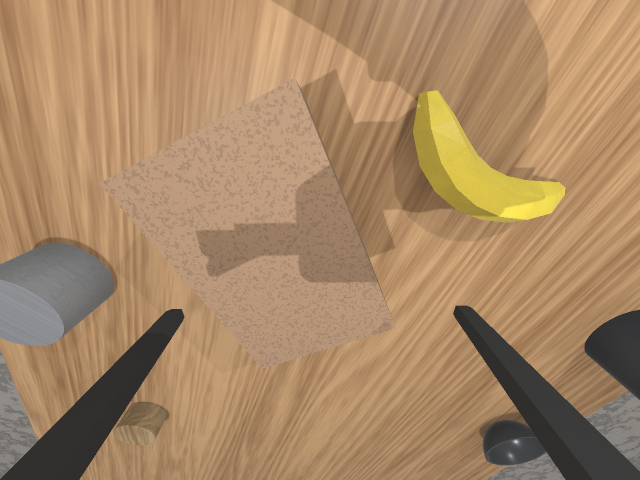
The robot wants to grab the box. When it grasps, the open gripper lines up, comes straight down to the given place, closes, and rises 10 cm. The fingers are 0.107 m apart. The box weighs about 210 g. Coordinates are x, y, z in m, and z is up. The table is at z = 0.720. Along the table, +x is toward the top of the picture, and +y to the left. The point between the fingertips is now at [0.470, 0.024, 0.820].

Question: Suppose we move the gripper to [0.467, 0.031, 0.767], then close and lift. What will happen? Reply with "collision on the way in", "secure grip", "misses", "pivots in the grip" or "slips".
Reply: collision on the way in
